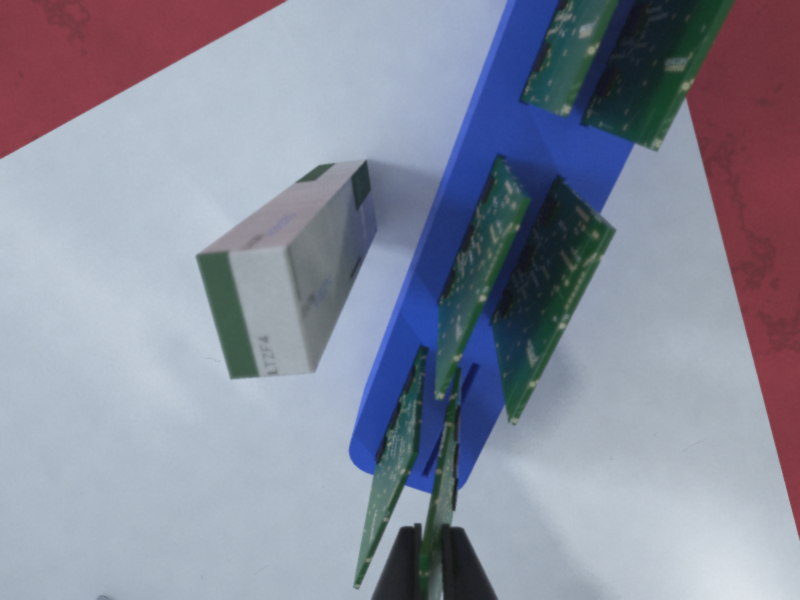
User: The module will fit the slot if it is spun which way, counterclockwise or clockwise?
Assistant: clockwise

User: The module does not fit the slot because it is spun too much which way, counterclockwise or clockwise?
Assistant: counterclockwise

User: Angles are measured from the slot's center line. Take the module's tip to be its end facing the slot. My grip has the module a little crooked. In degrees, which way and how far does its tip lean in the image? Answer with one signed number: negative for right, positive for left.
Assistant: -7.8°

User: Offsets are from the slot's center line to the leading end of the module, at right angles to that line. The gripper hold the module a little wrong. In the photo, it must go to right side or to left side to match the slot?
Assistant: Left side

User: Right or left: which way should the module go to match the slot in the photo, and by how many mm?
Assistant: Left, 2.5 mm

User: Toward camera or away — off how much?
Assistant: 8.8 mm toward the camera.

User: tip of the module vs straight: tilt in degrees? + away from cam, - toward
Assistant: -9.4°
